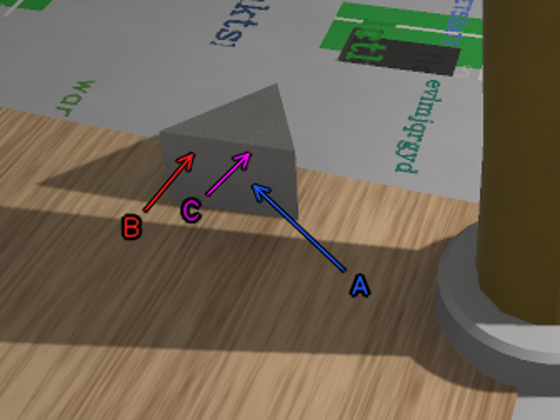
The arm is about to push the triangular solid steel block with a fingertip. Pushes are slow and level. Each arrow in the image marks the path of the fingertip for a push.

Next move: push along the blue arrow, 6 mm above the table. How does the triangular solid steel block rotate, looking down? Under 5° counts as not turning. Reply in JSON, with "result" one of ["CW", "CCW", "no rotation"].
{"result": "CCW"}
